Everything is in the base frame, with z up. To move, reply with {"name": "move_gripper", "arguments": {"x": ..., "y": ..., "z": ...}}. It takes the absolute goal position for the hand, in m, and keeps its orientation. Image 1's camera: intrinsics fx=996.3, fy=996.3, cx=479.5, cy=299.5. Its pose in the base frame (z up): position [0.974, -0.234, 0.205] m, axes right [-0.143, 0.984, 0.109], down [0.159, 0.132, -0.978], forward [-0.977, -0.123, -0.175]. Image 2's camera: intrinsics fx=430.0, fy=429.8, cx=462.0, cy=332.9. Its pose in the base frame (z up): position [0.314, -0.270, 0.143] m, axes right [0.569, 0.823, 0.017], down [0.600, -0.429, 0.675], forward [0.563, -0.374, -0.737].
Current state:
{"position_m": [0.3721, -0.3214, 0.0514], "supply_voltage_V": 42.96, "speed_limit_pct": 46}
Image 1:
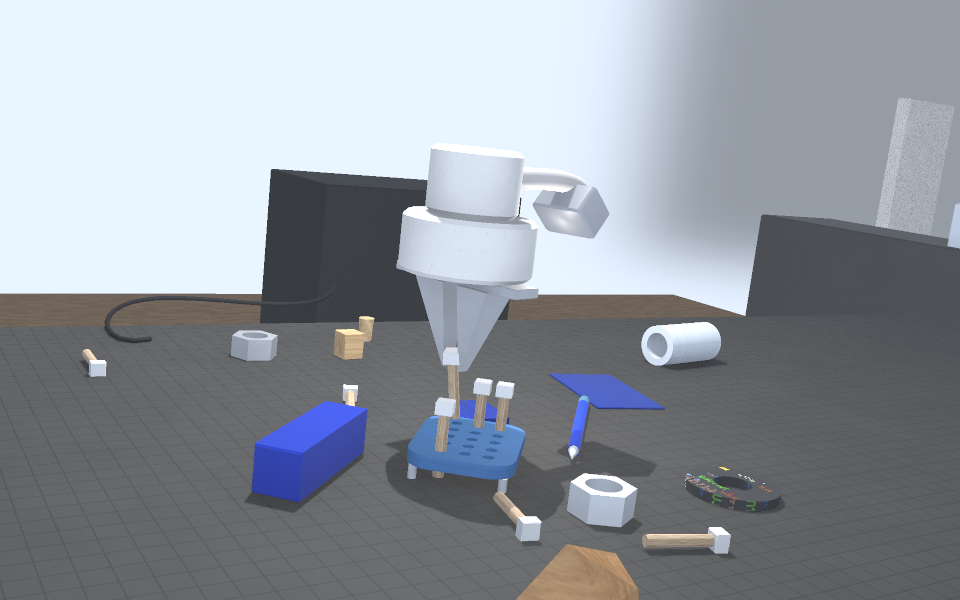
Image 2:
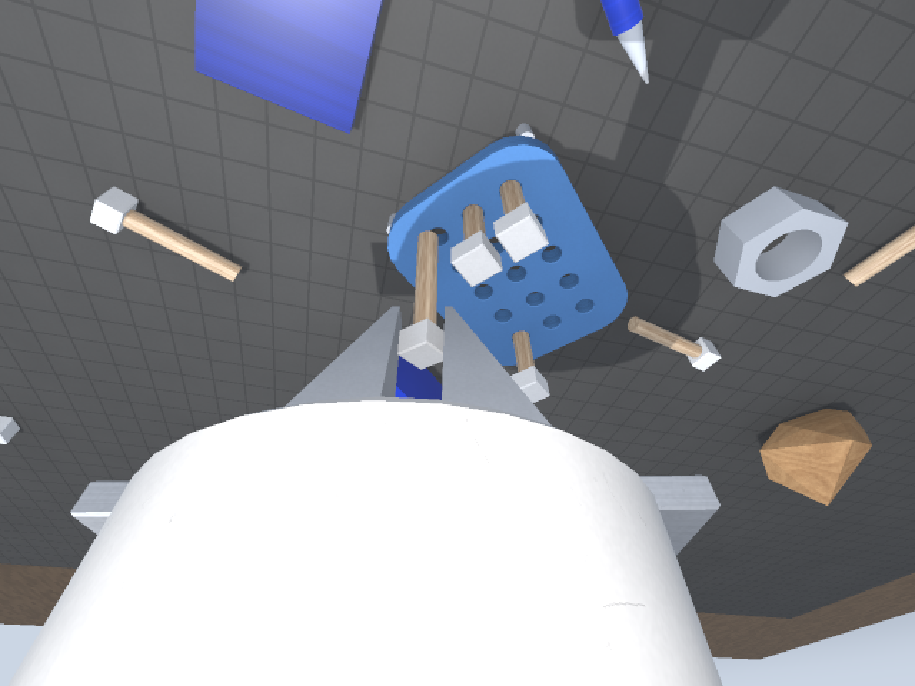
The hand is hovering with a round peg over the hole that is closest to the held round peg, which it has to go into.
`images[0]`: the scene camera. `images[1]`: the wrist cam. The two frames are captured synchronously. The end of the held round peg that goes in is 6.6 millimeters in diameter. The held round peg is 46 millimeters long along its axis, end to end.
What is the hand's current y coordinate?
-0.3214 m

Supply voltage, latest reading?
42.96 V

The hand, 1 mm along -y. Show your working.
Now at [0.3721, -0.3214, 0.0514]
Move by [0.0000, -0.0010, 0.0000]
x: 0.3721 + 0.0000 = 0.3721
y: -0.3214 - 0.0010 = -0.3224
z: 0.0514 + 0.0000 = 0.0514
Answer: {"name": "move_gripper", "arguments": {"x": 0.3721, "y": -0.3224, "z": 0.0514}}

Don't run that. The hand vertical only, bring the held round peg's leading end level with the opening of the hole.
{"name": "move_gripper", "arguments": {"x": 0.3721, "y": -0.3214, "z": 0.0487}}
